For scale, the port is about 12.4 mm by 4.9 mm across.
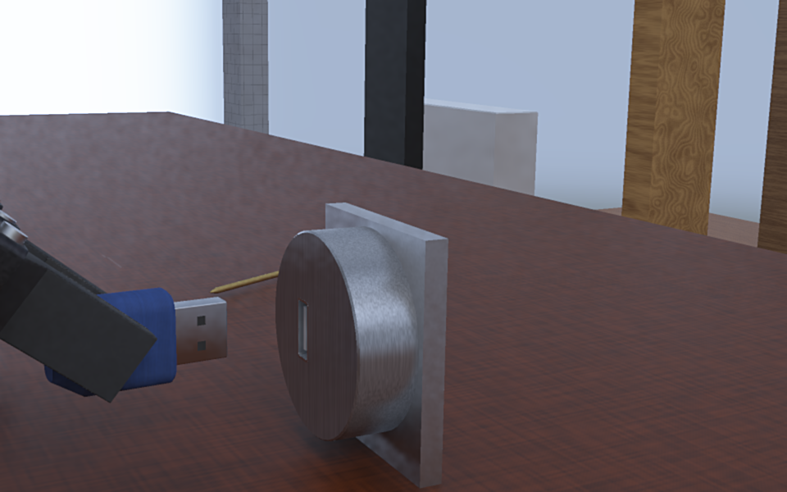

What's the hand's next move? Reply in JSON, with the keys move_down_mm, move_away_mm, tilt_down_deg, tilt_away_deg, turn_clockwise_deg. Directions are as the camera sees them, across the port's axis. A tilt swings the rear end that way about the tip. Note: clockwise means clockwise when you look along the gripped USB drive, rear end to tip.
{"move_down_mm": 2.7, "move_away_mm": 0.9, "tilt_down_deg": -1, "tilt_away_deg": 5, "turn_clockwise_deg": 0}
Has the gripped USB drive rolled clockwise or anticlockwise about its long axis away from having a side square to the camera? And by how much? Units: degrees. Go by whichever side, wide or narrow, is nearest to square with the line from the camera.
17 degrees clockwise
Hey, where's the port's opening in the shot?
[302, 330]
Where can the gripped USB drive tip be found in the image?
[223, 326]
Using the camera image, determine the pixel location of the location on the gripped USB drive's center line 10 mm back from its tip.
[177, 333]
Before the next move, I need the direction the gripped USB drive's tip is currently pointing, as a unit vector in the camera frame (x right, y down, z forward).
[0.84, -0.09, 0.53]
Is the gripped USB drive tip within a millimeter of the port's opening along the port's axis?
no
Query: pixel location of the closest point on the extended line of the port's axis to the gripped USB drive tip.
[223, 339]
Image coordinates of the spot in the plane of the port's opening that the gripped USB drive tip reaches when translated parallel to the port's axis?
[303, 317]
